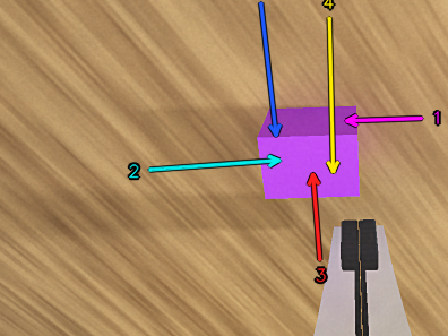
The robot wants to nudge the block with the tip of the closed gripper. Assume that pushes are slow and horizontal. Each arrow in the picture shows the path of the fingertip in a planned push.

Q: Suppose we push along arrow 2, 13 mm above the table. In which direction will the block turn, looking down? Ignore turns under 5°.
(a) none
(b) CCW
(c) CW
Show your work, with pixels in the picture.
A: The push goes from (150, 169) to (278, 160).
In the picture, it goes mostly right.
The center of mass is at (312, 150). Projected to the push's height, it's at (311, 157).
The push's line passes through the center of mass.
Pushing right, through the center of mass, slides it with almost no turn.
Answer: a
